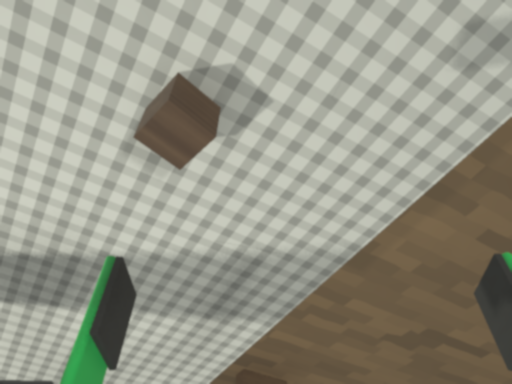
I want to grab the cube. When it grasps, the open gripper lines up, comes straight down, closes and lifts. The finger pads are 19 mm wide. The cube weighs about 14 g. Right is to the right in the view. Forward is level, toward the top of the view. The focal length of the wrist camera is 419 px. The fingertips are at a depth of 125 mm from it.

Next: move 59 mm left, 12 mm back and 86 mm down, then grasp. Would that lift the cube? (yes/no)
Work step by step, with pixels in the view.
Open fingertips: (56, 145) and (276, 142)
Their height above the table: 35 mm
Way in: clear.
Between the pads: nothing. They close 7 mm short of it.
Answer: no

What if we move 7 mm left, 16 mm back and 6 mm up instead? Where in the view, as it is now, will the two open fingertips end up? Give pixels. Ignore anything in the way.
(112, 323) and (447, 323)

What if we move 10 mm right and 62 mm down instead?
(190, 156) and (446, 152)
